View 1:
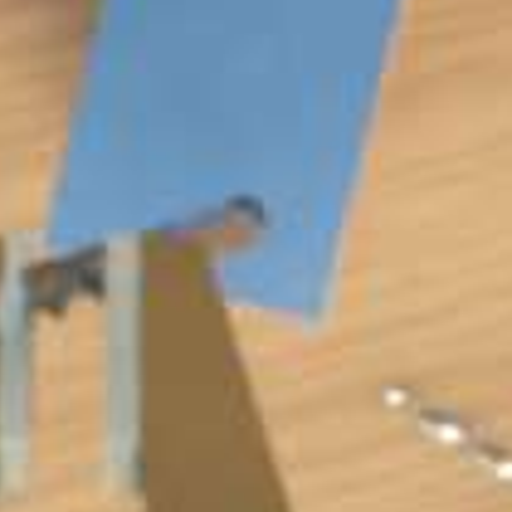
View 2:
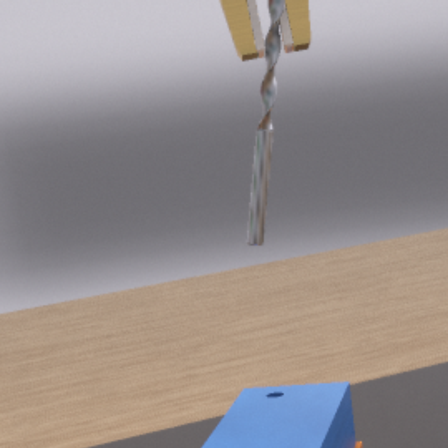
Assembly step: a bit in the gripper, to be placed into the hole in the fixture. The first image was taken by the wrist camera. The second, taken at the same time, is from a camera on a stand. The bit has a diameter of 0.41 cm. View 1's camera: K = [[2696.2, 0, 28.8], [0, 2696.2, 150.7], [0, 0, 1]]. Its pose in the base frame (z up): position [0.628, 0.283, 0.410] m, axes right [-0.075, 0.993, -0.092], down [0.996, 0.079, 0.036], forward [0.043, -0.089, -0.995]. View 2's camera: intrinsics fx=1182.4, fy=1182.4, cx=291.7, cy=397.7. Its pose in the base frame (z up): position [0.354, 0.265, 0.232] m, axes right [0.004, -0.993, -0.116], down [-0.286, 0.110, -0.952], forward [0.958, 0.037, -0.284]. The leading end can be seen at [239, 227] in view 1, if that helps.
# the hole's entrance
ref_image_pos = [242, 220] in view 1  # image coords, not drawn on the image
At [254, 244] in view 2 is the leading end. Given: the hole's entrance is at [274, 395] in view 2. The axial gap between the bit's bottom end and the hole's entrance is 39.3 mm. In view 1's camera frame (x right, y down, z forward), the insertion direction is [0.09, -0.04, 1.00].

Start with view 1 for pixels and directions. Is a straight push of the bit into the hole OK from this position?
Not yet. Tilt the bit's tail end 12° right, pivoting on its leading end. Shift the bit 2 mm down in the image. Then slide it straight in.

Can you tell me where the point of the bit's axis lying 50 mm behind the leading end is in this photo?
[64, 285]

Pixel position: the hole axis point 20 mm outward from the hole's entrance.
[239, 233]

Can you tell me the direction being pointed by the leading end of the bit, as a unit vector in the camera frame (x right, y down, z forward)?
[0.30, -0.05, 0.95]

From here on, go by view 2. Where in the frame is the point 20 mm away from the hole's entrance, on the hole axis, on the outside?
[265, 319]

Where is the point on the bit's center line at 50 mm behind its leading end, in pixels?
[273, 32]

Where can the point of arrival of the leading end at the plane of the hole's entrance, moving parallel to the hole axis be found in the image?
[274, 397]

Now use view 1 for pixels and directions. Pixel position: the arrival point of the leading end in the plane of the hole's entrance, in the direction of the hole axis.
[245, 201]

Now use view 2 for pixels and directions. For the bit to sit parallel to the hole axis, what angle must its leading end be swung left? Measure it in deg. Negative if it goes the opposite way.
-12

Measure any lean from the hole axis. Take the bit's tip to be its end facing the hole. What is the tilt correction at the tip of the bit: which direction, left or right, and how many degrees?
Right, 12°
